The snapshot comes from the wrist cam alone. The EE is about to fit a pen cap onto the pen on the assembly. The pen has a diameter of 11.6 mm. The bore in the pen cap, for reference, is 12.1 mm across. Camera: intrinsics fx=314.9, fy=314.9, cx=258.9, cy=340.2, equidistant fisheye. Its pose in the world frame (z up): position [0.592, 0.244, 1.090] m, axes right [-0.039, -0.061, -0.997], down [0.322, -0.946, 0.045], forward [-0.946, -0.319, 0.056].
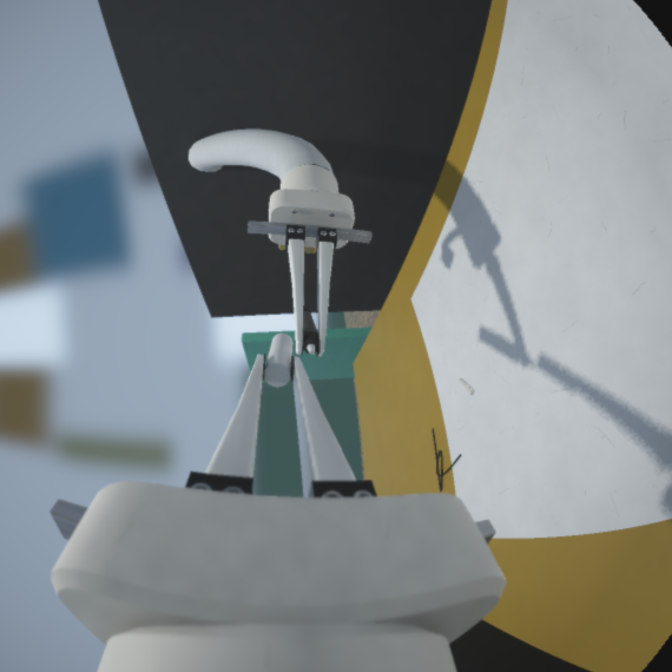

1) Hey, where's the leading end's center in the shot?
(282, 342)
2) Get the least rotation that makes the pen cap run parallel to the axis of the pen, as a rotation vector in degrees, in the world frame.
[0, 3, 0]
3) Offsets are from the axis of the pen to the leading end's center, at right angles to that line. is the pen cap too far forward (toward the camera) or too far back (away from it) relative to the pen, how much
too far forward, 12 mm
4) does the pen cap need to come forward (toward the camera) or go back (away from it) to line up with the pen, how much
back, 12 mm
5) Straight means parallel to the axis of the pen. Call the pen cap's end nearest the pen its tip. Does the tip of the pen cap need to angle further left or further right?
Further left
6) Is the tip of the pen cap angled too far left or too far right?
Too far right
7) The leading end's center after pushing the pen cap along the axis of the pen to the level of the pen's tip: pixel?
(282, 341)
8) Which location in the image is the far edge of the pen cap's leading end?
(283, 352)
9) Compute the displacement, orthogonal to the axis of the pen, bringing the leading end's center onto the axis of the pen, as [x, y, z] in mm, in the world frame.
[0.6, -9.3, -20.9]
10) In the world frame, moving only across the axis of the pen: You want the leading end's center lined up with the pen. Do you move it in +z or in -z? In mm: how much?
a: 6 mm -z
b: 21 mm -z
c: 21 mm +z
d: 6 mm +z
b
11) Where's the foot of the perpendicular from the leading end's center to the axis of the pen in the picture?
(312, 354)
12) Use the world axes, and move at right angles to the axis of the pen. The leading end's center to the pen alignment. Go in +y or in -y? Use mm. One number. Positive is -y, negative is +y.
9
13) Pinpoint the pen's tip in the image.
(312, 352)
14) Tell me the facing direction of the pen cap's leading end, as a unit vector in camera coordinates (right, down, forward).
[0.12, -0.33, 0.94]
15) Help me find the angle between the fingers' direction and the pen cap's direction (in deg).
4°
